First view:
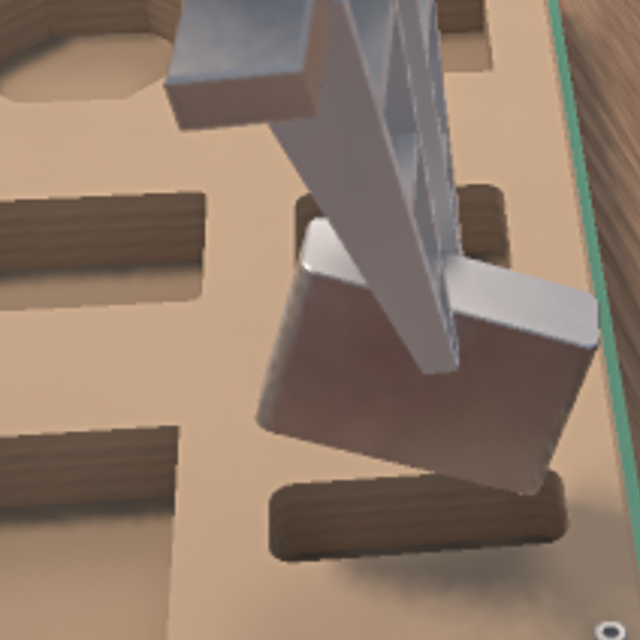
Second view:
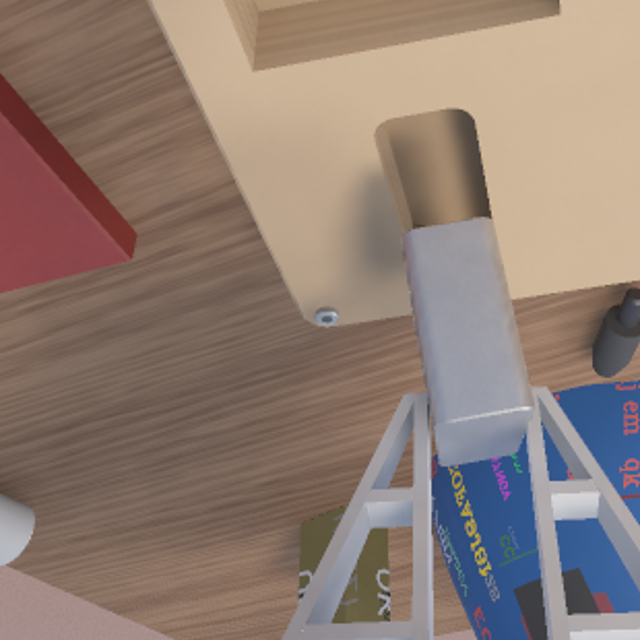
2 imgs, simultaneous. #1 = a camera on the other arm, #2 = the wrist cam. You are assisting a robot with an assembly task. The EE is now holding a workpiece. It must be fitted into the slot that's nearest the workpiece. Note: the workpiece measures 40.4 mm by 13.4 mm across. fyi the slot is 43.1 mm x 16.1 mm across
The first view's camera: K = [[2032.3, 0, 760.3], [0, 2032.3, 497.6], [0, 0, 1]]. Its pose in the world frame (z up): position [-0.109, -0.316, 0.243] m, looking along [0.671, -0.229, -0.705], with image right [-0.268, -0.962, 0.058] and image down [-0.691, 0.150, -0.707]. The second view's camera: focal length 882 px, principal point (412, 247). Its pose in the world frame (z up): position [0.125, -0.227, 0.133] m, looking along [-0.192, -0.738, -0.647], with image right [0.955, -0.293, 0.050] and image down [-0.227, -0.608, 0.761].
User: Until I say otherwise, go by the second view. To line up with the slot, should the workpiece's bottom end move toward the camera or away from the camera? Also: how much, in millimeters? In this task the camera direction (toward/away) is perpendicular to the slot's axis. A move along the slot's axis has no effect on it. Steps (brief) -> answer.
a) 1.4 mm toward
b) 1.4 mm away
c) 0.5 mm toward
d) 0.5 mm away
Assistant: The second view: leading end at (448, 271), slot at (442, 206)
The first view: leading end at (401, 435), slot at (418, 513)
Let g be the gap along the axis, d the offset away from the second view's camera, and s the offset to the right in the second view
s ≈ -0.1 mm
In the second view it looks 10.5 mm out along the axis: 0.73 g + 0.68 d = 10.5
In the first view it looks -1.4 mm across the axis (right is positive): 0.99 d + 0.11 s = -1.4
Solving: g = 15.7 mm, d = -1.4 mm
=> b

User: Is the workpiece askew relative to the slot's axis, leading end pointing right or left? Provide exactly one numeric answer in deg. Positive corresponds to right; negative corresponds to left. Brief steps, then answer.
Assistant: Leading end at (448, 271)
20 mm back along its center line: (472, 393)
If it were straight, that would be at (458, 379)
The difference has a component of 12.4 px right
At about 6.75 px/mm, that's 12.4 / 6.75 = 1.8 mm
Its rear end leans asin(1.8 / 20) = 5° that way, so its leading end points left
=> -5

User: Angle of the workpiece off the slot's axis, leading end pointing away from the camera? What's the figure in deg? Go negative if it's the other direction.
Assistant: -19

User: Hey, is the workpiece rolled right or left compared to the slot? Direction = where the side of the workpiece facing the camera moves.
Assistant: right
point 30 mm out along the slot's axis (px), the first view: (405, 358)
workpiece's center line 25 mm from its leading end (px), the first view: (451, 295)
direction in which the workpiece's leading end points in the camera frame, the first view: [-0.37, 0.73, 0.57]
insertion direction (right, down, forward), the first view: [-0.06, 0.71, 0.70]
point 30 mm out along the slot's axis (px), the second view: (456, 351)
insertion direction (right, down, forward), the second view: [-0.05, -0.76, 0.65]
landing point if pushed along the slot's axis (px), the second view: (441, 200)
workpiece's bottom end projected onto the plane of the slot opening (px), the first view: (408, 514)
